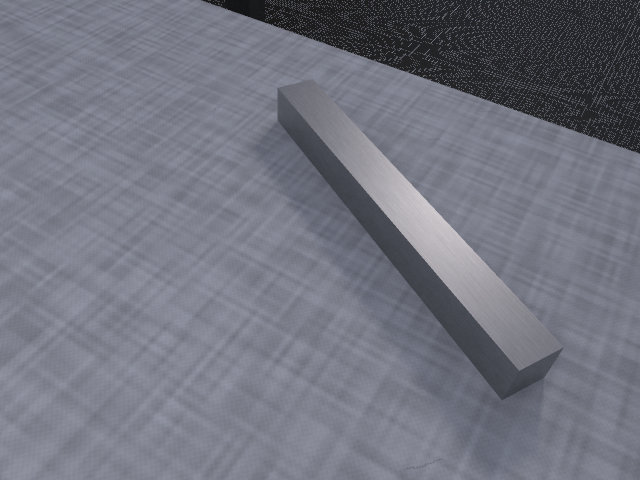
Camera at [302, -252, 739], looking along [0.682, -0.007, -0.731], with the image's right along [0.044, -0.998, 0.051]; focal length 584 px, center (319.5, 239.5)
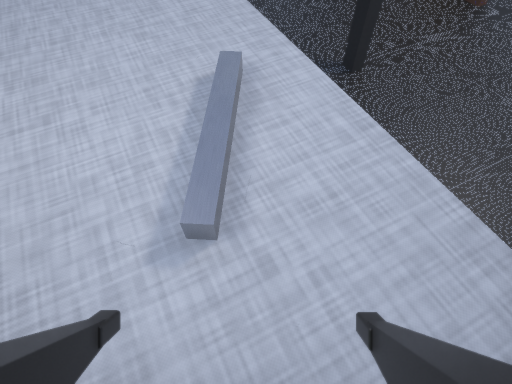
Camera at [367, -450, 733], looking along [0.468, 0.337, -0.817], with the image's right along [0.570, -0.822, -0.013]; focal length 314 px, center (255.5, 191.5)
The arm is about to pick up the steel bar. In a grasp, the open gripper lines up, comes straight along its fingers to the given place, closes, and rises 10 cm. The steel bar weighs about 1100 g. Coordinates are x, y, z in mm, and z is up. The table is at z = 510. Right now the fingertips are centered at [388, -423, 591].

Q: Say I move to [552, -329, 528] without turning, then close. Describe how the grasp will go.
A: A finger hits the steel bar on the way in.

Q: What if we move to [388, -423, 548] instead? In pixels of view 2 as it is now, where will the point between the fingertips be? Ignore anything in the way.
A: [241, 340]

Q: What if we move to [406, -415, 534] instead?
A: [249, 310]

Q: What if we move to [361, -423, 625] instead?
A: [175, 374]

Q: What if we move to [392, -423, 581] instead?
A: [243, 320]

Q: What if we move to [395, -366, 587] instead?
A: [156, 244]

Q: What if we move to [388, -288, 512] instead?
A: [105, 242]

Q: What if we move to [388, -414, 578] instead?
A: [223, 316]

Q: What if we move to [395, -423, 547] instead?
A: [249, 330]
